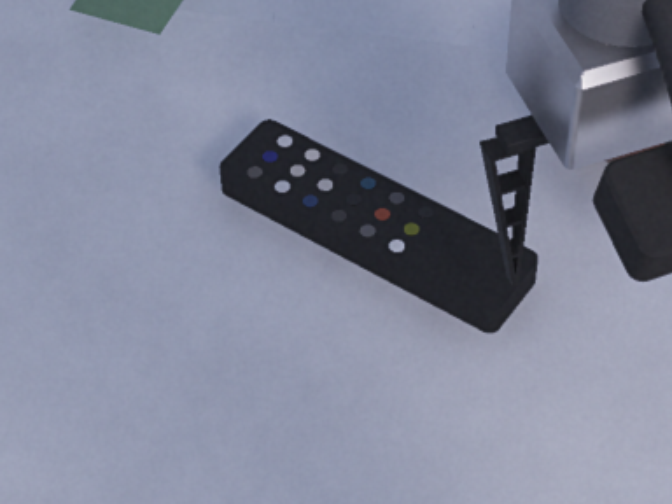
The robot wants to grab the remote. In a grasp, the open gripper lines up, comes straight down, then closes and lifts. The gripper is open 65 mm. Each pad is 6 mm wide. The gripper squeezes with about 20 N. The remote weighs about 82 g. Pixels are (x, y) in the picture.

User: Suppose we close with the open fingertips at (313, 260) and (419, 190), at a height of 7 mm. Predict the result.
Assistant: It's held firmly, and lifts cleanly.
